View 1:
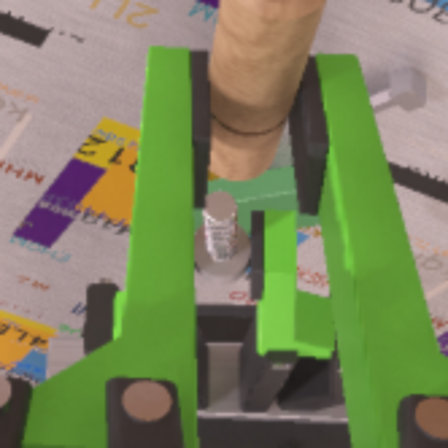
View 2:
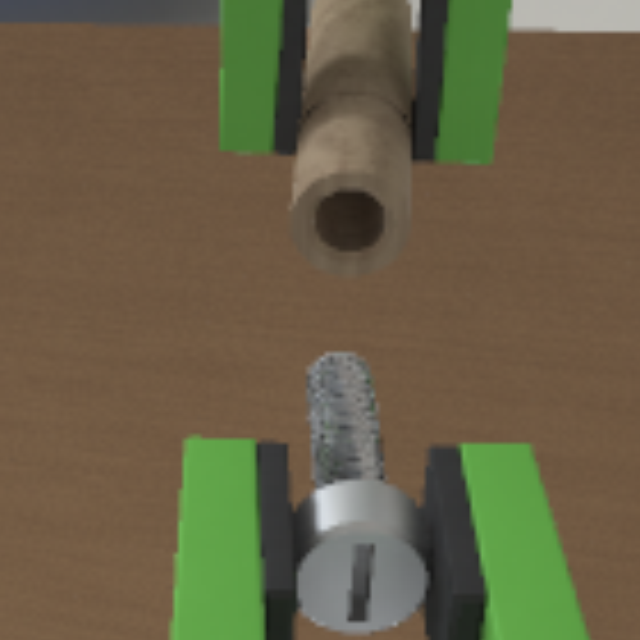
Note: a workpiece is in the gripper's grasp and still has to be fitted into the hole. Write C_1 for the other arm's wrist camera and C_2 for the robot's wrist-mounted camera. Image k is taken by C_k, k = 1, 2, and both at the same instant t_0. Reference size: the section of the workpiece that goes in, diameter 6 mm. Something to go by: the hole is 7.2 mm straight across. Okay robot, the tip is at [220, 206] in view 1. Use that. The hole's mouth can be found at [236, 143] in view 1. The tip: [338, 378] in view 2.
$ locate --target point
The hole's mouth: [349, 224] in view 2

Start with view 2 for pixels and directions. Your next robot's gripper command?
Swing the workpiece's back end 5° left, pivoting on its tip. Then push it straight in.
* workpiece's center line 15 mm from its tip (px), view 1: [220, 233]
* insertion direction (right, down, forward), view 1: [-0.03, -0.45, -0.89]
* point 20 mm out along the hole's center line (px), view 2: [344, 329]
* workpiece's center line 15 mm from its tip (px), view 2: [349, 477]
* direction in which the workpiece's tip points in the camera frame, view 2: [0.06, -0.59, 0.80]
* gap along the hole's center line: 2.82 cm
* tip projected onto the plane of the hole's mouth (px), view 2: [347, 224]
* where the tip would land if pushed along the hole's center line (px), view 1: [235, 143]
